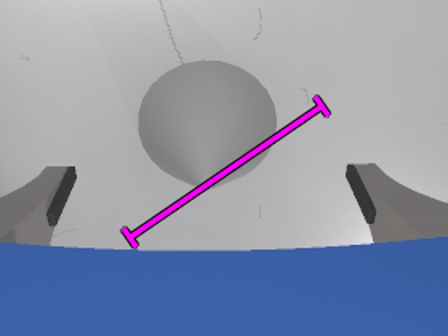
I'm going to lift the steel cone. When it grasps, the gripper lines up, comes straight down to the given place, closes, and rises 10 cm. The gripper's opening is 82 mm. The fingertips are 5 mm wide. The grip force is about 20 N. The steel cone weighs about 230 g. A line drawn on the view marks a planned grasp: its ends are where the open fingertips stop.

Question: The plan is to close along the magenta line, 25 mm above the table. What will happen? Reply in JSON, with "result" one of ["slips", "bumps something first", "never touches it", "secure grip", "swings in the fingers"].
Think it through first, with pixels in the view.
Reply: Open fingertips: (129, 237) and (321, 106)
Way in: clear.
The fingers overlap it by 8 mm from their tips.
They meet a corner or a slope.
That's too steep for friction to hold.
Answer: {"result": "slips"}
